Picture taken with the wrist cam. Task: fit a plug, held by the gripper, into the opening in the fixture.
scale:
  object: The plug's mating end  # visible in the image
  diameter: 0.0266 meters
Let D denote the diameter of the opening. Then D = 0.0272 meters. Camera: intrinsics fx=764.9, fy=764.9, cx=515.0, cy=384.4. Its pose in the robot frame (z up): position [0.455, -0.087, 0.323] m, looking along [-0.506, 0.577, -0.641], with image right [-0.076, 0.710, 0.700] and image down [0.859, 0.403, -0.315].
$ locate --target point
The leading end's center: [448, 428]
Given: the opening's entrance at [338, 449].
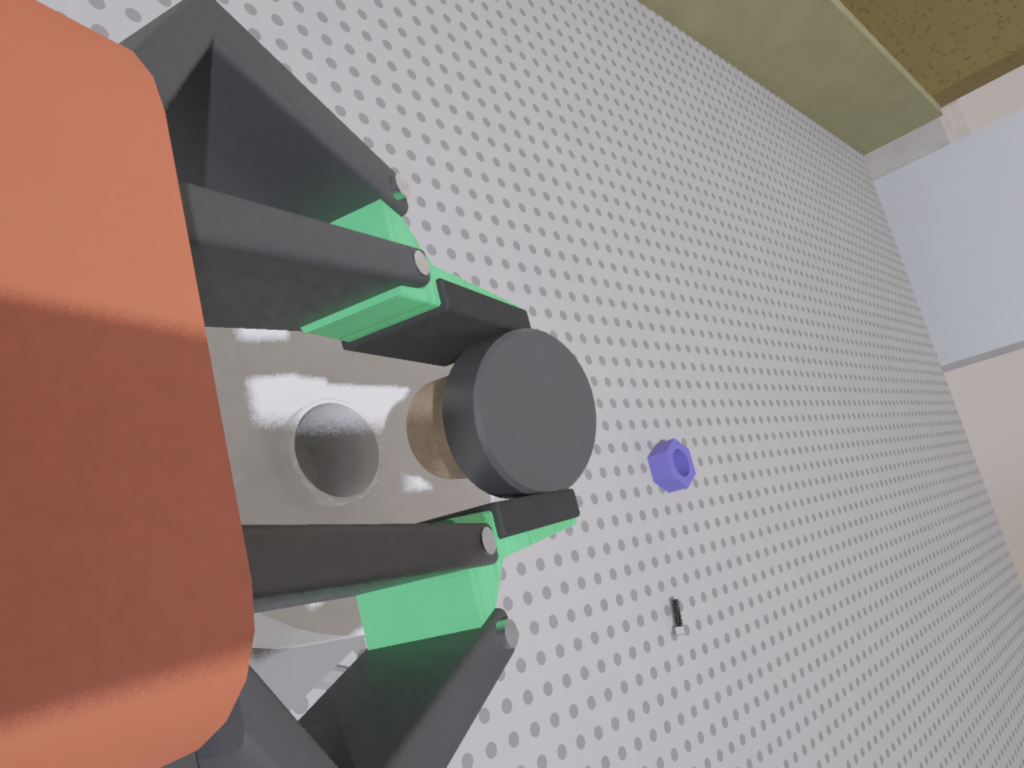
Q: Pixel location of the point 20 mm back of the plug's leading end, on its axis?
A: [500, 418]
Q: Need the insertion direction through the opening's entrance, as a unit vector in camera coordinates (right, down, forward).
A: [-0.70, 0.32, 0.64]
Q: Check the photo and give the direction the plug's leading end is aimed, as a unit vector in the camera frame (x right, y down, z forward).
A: [-0.67, 0.16, 0.72]
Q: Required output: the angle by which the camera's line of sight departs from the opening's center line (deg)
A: 36
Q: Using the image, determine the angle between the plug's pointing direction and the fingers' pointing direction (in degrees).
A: 67
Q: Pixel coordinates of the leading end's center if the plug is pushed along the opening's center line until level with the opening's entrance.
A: [360, 467]
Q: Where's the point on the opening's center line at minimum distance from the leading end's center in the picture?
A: [425, 408]
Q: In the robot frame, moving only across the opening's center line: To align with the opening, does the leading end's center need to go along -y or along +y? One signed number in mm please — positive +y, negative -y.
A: -7.8
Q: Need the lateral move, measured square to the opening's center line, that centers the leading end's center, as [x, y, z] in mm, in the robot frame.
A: [-2.5, -7.8, 0.0]
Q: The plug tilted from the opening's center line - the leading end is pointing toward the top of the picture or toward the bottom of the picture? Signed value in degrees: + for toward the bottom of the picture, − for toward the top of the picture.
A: -7
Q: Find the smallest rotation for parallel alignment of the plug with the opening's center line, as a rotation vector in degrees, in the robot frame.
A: [0, -10, 0]
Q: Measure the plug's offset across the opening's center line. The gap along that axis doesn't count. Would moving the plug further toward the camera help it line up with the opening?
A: Yes
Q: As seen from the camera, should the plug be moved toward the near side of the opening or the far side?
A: near
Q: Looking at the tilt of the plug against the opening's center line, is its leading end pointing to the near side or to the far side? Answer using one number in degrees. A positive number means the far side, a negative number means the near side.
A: 7
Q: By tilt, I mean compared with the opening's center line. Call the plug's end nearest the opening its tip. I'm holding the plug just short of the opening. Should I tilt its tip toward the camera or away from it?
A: Toward the camera.
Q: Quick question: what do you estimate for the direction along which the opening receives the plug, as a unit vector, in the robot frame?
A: [0.00, 0.00, -1.00]
